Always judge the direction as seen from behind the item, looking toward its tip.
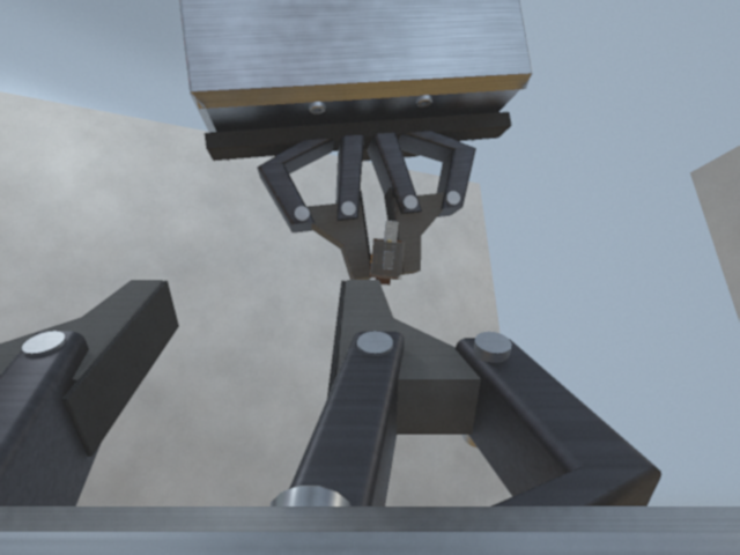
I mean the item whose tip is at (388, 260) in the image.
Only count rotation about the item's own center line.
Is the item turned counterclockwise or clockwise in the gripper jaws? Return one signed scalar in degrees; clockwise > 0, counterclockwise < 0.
-12
